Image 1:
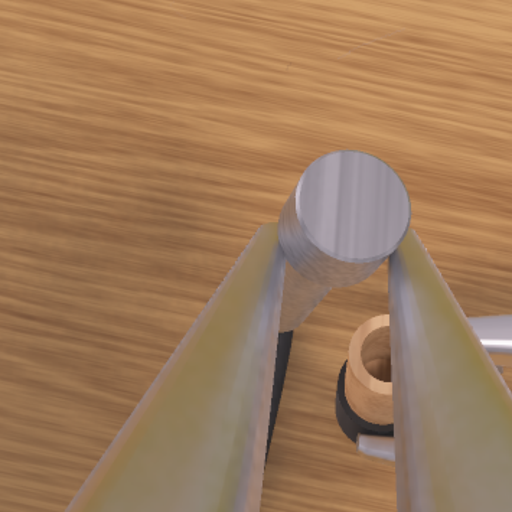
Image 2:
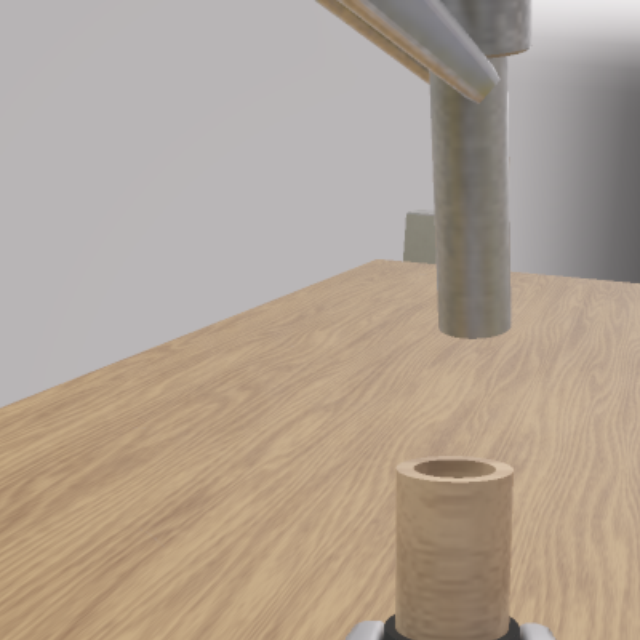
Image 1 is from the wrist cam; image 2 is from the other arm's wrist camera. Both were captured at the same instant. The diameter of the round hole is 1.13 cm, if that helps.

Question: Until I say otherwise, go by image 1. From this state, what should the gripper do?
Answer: Tilt the grasped peg's rear end 13° left and 3° farther from the camera, pivoting on its tip. Move the grasped peg 21.4 mm right and 2.3 mm closer to the camera. Then slide it straight in.
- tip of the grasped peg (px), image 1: (280,303)
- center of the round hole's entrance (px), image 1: (389,353)
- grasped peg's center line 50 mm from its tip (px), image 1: (349,211)
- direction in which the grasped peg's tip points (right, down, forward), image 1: [-0.28, 0.40, 0.87]
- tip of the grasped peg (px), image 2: (474,326)
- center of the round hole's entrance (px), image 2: (454,468)
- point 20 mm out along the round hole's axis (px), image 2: (457,321)
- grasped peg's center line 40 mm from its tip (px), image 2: (468,47)
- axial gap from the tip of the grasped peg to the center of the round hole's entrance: 16.9 mm
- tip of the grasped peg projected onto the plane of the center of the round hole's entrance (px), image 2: (472,437)
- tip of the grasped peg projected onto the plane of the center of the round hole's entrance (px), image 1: (280,332)
